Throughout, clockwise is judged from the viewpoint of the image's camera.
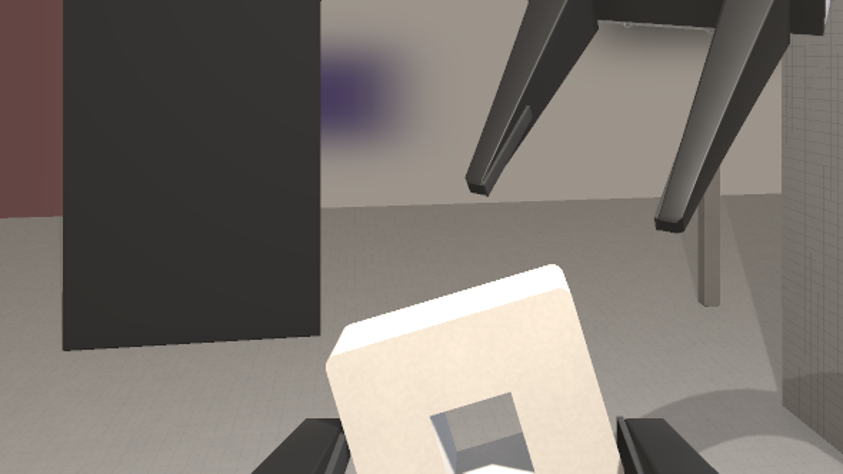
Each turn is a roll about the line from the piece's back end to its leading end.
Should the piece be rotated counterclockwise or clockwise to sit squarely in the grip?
clockwise
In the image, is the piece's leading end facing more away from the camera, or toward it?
away
